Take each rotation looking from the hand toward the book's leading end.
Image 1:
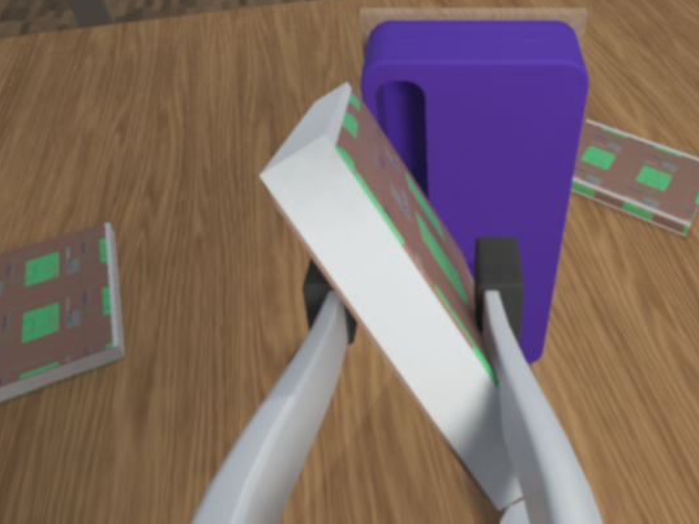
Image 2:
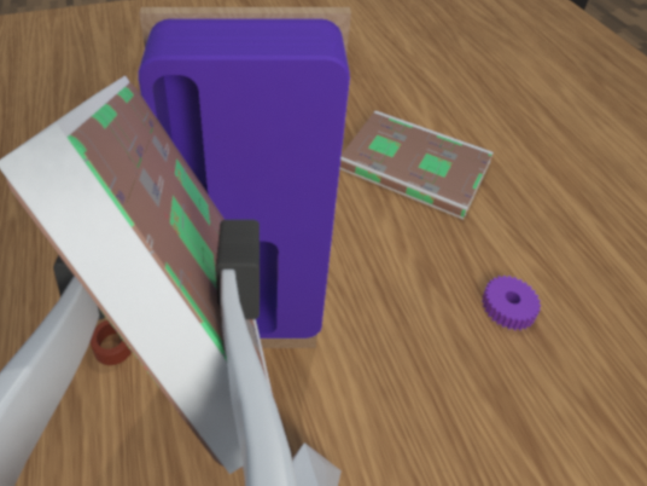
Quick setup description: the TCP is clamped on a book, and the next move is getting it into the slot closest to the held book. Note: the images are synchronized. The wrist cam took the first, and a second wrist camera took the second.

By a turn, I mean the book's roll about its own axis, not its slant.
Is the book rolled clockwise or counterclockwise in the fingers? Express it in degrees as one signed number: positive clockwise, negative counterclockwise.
-32
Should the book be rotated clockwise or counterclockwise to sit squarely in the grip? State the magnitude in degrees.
clockwise, 32 degrees
